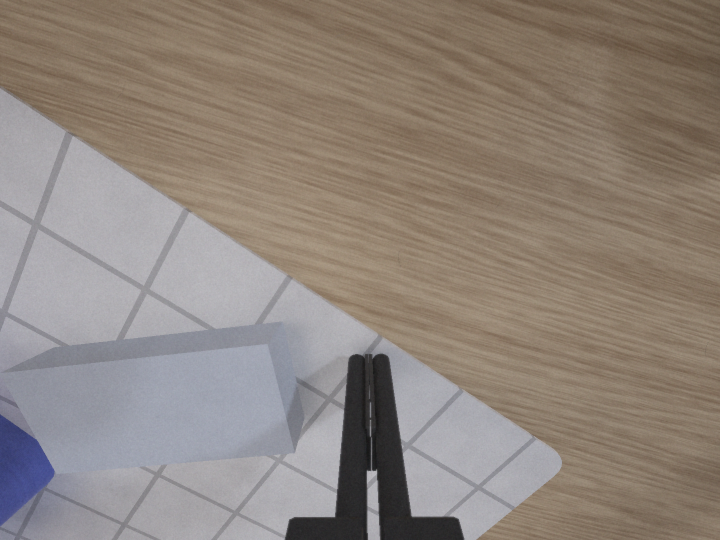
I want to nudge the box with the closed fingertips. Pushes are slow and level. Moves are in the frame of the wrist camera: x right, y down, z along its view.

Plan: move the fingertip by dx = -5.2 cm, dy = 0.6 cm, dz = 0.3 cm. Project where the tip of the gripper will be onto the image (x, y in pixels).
(269, 382)

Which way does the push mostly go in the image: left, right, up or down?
left

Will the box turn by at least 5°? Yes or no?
No
